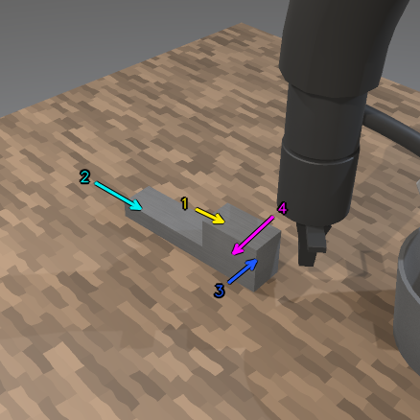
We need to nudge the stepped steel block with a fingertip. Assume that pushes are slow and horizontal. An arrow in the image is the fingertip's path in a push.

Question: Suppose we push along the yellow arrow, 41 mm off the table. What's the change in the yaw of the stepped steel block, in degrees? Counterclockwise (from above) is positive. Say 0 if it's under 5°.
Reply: 0
